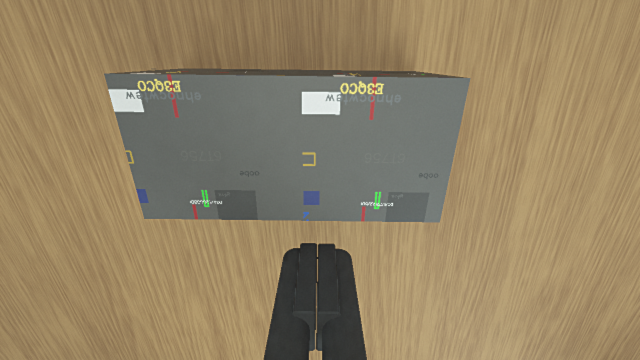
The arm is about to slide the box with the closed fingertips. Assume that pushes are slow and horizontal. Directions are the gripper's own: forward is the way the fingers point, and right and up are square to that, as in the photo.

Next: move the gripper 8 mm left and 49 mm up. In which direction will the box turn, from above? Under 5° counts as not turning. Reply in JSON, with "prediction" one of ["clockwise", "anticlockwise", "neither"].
{"prediction": "neither"}

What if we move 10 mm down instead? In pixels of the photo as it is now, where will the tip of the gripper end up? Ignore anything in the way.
(317, 277)

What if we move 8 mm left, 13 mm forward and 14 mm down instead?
(301, 265)

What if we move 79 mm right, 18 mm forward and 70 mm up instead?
(519, 91)
